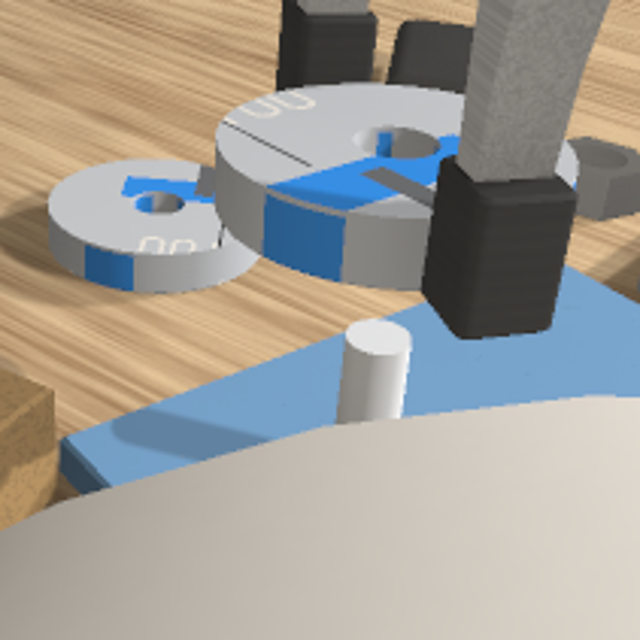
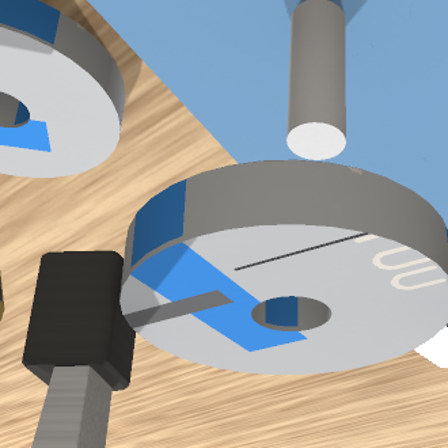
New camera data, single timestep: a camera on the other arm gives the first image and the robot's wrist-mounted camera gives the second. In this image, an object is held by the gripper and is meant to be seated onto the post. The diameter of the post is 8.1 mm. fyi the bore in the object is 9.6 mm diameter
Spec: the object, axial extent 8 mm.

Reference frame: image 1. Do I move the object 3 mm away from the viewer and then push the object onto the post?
Yes. It's already straight, so go ahead.
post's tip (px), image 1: (378, 336)
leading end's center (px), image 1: (390, 207)
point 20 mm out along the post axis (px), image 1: (397, 187)
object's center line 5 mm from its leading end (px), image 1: (394, 166)
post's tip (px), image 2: (316, 141)
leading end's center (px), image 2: (291, 257)
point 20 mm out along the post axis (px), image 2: (314, 271)
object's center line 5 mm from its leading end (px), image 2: (291, 293)
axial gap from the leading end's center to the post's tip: 19 mm
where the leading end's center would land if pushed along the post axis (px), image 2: (294, 133)
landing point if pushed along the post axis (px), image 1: (372, 350)
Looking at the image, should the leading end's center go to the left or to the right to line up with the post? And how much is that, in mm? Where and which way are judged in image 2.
3 mm right
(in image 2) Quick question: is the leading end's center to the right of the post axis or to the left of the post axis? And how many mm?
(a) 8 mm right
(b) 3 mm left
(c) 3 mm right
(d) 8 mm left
b
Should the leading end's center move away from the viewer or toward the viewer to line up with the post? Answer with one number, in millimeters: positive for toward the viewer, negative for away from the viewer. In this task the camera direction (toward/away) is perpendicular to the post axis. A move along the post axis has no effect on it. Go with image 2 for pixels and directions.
-2
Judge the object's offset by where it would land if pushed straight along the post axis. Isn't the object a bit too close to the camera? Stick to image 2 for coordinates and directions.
Yes
